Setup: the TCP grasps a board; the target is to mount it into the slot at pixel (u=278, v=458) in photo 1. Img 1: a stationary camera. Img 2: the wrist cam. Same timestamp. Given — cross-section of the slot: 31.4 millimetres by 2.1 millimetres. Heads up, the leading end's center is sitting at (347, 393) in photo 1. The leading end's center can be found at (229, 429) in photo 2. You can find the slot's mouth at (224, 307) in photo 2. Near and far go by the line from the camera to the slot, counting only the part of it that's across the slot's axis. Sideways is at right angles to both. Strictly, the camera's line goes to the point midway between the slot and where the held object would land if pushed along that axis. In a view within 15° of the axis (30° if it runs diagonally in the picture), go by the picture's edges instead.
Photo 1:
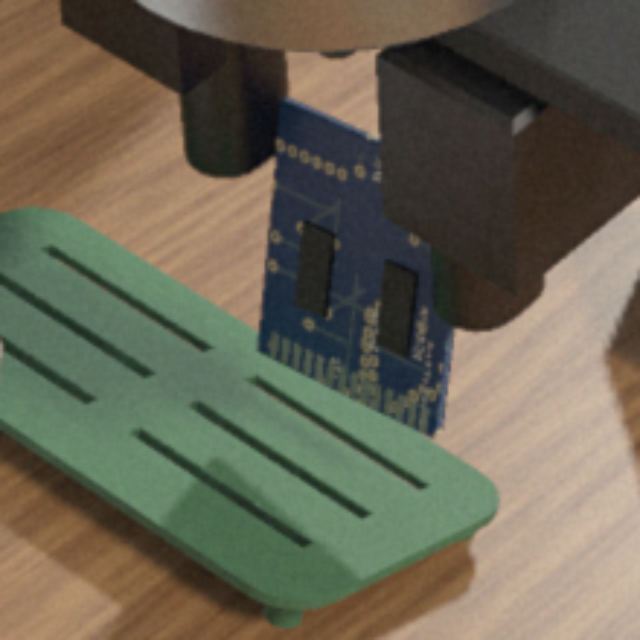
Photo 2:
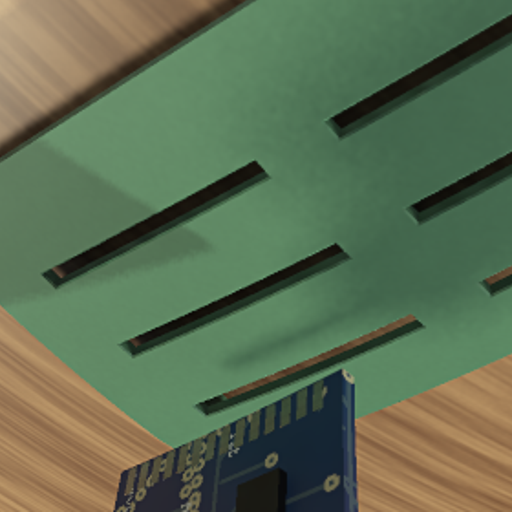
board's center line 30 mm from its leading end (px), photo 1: (370, 185)
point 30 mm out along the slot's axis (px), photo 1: (318, 263)
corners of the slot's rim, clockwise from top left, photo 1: (188, 405), (198, 400), (372, 513), (361, 518)
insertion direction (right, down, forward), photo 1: [-0.10, 0.77, 0.63]
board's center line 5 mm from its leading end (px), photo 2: (224, 467)
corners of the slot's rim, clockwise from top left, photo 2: (119, 345), (335, 244), (349, 258), (132, 356)
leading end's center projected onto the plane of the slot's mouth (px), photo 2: (243, 358)
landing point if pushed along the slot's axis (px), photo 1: (334, 456)
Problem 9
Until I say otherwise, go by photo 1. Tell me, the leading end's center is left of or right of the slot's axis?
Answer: right
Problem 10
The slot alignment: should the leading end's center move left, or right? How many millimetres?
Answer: left, 7 mm
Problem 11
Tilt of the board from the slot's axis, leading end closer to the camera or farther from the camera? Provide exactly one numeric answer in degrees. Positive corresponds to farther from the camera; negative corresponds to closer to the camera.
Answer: -3
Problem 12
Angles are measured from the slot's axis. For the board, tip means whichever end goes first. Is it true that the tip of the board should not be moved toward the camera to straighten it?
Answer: Yes
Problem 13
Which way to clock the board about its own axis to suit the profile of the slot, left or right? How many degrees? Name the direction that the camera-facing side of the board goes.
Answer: 0°
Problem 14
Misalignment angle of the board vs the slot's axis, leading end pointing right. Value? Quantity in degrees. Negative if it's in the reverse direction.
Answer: 5
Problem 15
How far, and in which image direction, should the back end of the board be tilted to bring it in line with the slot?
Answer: 5° to the right
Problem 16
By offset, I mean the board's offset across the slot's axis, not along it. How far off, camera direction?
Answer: 3 mm too far from the camera.
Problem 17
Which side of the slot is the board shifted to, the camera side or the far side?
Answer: The far side, 3 mm.
